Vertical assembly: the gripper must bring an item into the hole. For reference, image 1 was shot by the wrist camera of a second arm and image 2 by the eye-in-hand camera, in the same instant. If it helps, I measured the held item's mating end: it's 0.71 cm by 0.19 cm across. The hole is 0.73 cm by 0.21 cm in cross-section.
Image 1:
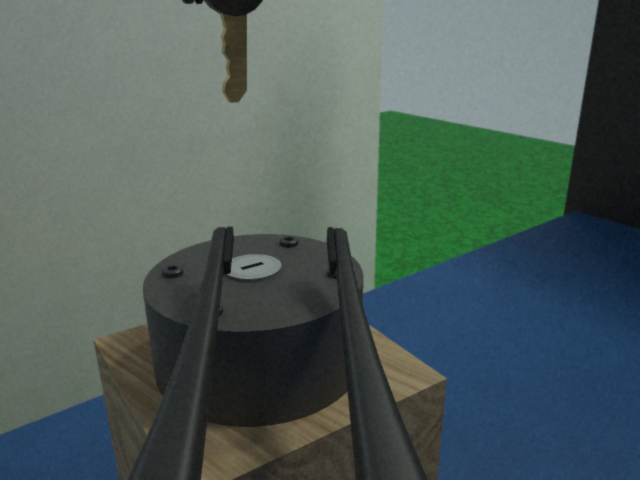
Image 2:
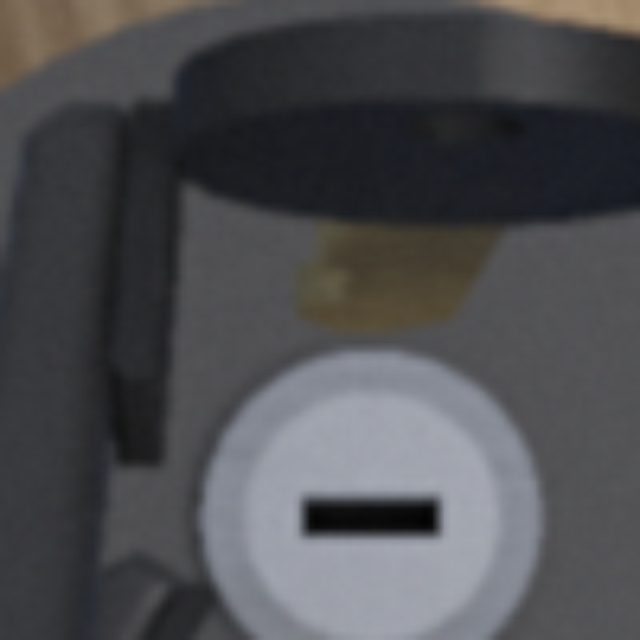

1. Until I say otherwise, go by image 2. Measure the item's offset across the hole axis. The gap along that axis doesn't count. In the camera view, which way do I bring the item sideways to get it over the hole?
To the right
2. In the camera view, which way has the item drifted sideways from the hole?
To the left
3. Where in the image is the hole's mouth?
(372, 516)
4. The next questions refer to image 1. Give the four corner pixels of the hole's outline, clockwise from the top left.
(239, 267), (261, 261), (264, 264), (242, 270)
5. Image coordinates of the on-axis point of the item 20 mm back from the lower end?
(232, 22)
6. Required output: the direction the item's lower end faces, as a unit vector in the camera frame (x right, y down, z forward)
[-0.04, 0.94, 0.34]
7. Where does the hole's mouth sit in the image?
(252, 266)
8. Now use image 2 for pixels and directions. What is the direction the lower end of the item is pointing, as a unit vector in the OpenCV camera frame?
[-0.18, 0.23, 0.96]
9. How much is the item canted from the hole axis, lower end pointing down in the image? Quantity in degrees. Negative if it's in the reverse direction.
0
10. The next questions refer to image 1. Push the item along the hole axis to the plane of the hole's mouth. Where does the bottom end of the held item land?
(243, 266)
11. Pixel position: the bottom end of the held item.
(233, 102)
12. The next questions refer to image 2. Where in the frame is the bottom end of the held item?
(358, 309)
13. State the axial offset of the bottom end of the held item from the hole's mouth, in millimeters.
48.8 mm
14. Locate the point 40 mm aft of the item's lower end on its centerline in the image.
(478, 60)
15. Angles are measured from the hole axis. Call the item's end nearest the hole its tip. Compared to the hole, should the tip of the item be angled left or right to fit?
Right.
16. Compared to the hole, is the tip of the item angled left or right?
Left.
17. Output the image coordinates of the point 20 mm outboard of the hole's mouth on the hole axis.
(387, 451)
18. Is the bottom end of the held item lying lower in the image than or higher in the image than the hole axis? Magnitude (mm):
higher, 0.9 mm
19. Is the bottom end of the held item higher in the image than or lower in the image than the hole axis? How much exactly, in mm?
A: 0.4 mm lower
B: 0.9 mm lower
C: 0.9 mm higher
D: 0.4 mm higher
C
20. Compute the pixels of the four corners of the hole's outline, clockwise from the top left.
(301, 497), (442, 496), (443, 536), (301, 537)
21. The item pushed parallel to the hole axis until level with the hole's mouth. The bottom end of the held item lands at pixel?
(326, 498)
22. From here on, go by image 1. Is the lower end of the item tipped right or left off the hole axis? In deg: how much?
left, 3°
